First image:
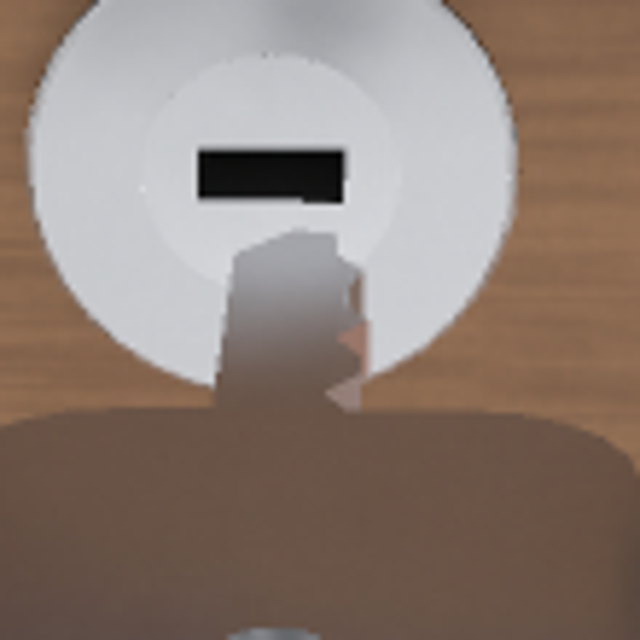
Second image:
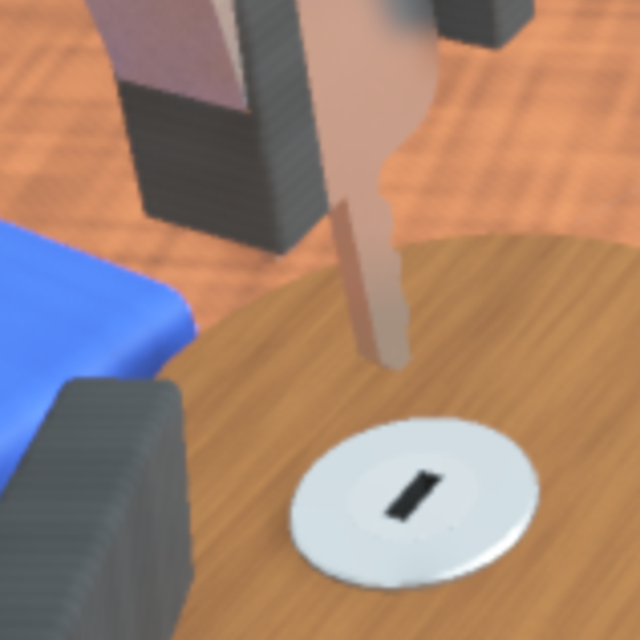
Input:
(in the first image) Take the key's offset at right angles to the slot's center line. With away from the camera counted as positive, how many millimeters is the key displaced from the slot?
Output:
-1.8 mm
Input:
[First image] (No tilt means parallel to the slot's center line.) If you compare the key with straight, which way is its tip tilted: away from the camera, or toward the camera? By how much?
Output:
Away from the camera, 2 degrees
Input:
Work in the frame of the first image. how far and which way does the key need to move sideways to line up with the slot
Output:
2.4 mm left
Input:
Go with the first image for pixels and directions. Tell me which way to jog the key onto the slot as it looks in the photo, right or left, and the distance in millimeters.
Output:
Left, 2.4 millimeters
